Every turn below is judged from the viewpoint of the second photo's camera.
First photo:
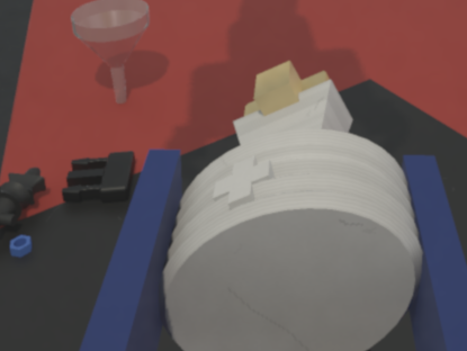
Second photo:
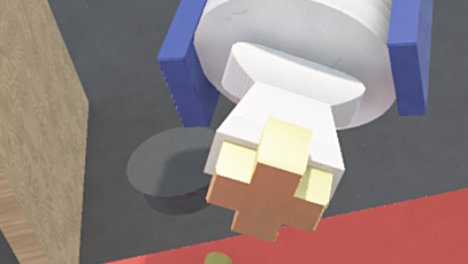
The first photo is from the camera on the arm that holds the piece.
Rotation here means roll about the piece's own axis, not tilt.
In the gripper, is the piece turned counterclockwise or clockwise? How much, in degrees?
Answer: 28 degrees clockwise
